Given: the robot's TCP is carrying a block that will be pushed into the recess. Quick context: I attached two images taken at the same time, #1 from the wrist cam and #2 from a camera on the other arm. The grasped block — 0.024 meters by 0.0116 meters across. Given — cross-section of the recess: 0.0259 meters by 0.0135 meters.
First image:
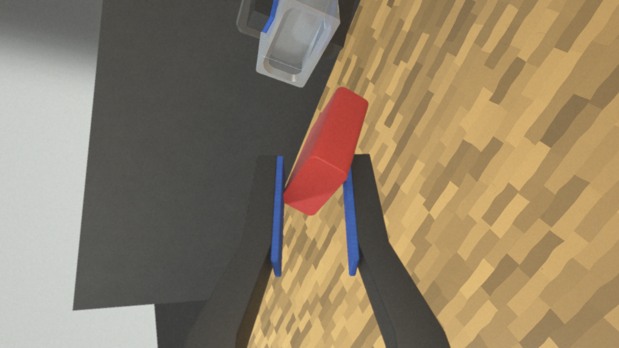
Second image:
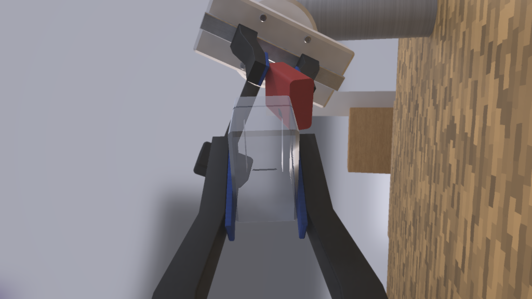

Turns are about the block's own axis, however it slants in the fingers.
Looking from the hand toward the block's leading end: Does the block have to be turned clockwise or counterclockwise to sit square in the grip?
Counterclockwise

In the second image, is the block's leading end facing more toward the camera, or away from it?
Toward
